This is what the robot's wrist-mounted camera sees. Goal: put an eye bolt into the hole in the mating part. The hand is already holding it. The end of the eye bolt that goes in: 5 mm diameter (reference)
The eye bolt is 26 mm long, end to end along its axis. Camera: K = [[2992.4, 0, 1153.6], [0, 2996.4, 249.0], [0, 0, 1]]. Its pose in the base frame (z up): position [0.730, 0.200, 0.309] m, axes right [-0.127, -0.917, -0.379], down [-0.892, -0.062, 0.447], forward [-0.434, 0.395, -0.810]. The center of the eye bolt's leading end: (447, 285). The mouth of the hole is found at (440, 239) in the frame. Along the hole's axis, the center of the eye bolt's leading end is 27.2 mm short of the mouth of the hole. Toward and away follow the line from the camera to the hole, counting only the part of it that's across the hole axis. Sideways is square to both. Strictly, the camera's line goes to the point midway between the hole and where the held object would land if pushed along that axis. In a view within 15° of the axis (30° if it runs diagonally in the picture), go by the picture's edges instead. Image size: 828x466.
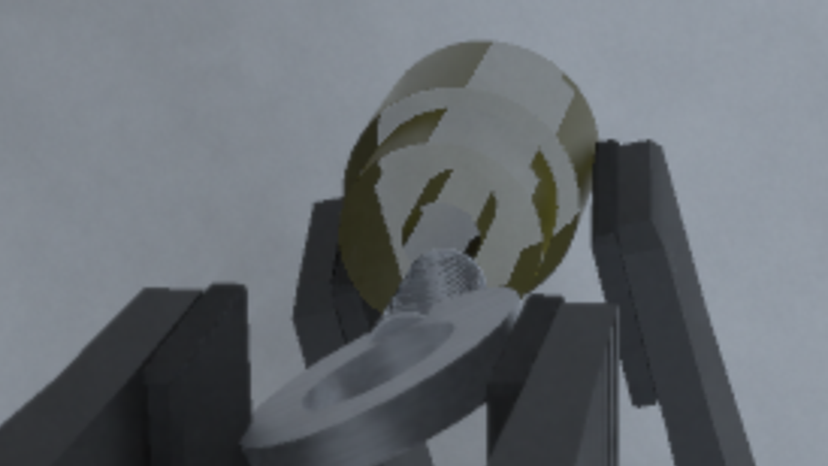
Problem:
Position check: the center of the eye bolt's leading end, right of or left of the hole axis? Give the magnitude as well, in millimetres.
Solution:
right, 1.7 mm
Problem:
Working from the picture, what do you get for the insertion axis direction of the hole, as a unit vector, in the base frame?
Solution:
[-0.13, 0.46, -0.88]
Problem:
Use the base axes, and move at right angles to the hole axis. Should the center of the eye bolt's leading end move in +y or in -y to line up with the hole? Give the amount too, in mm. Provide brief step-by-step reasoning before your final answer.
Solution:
Move right ≈ -1.7 mm, along [-0.60, -0.75, -0.30]
Move away from the camera ≈ 7.2 mm, along [-0.79, 0.48, 0.37]
y: -1.7 × -0.75 + 7.2 × 0.48 = 4.7 mm
=> +y, 4.7 mm
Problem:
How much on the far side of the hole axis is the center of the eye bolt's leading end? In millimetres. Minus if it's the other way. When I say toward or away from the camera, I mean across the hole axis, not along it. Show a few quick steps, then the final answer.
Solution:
Tip at (447, 285), hole at (440, 239)
Gap along the axis ≈ 27.2 mm
Pushed straight in, it lands at (507, 163)
Its miss has a component of 98.0 px towards the camera
Scale that way ≈ 13.69 px/mm
Offset = 98.0 / 13.69 = 7.2 mm
=> -7.2
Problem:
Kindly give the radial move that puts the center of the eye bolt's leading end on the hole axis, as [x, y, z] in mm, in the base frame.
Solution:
[-4.7, 4.7, 3.2]
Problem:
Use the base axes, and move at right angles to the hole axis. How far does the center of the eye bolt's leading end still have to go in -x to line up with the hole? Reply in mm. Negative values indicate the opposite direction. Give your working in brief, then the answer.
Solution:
Move right ≈ -1.7 mm, along [-0.60, -0.75, -0.30]
Move away from the camera ≈ 7.2 mm, along [-0.79, 0.48, 0.37]
x: -1.7 × -0.6 + 7.2 × -0.79 = -4.7 mm
=> 4.7
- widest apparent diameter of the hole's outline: 79 px
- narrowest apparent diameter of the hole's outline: 73 px
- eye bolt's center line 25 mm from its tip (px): (364, 436)
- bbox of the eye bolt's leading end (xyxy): [407, 247, 487, 323]
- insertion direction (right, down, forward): [-0.07, -0.30, 0.95]
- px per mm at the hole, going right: 14.7
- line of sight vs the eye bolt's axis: 21°
